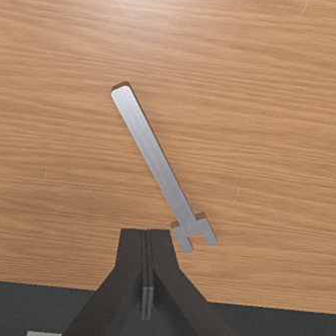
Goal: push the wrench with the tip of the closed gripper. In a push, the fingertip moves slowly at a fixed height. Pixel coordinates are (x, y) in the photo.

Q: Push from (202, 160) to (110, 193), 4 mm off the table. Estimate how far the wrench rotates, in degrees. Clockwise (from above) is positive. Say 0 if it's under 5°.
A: -42
